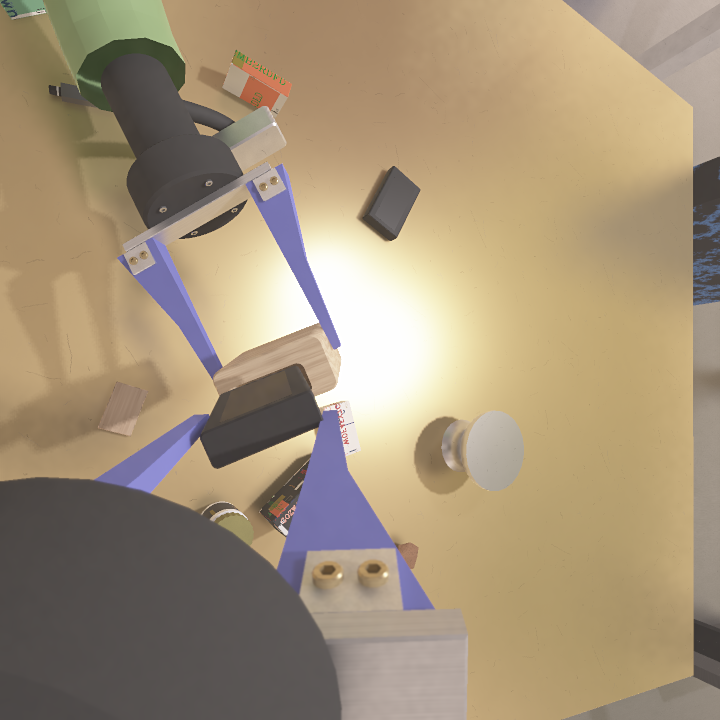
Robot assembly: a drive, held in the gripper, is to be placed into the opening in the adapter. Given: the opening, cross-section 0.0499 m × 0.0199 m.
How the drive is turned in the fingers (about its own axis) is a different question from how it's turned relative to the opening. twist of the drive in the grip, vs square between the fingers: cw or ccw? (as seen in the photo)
ccw

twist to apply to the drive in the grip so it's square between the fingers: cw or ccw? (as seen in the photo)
cw

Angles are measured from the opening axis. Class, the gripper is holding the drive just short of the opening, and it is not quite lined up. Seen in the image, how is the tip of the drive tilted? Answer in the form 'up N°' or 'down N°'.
down 5°

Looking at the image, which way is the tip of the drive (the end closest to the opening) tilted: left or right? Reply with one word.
left

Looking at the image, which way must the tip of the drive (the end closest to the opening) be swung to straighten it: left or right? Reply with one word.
right

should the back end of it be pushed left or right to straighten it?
left

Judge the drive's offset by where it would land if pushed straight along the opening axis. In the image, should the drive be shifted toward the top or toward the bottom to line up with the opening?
Toward the bottom

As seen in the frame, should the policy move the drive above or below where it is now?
Below

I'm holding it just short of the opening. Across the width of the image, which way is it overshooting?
To the right.

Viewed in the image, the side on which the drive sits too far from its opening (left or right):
Right

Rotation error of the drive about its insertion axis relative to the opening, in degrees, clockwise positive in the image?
+2

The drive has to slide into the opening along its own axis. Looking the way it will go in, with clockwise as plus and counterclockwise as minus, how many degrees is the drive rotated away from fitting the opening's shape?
+2°
